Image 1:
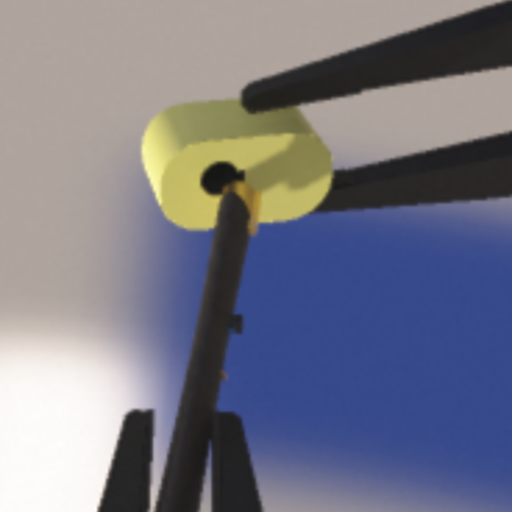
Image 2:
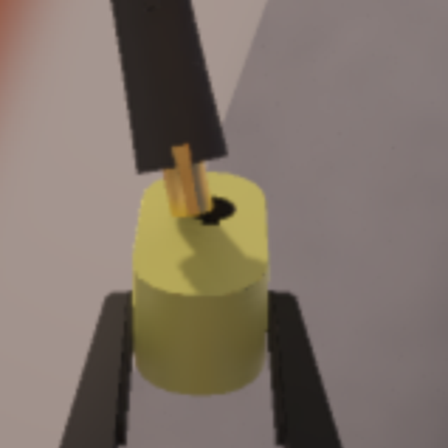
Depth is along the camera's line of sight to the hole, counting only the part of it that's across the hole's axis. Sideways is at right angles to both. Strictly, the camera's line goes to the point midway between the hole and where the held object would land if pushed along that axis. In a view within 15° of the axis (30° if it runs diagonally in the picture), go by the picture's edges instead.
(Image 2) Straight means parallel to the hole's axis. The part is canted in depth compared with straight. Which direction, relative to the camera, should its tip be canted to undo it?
Away from the camera
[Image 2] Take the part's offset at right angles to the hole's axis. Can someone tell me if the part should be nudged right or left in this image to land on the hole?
It should be nudged right.
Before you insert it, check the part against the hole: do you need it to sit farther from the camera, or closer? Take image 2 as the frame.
Farther
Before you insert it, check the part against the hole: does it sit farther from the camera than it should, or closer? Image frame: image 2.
Closer
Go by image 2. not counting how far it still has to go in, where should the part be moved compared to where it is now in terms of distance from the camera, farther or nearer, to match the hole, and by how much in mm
farther, 3.4 mm
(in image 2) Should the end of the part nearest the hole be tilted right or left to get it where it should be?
left
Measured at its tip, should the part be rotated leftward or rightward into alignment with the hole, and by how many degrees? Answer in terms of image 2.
Leftward, 11°
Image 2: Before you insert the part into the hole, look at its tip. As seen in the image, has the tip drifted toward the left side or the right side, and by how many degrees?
The right side, 11 degrees
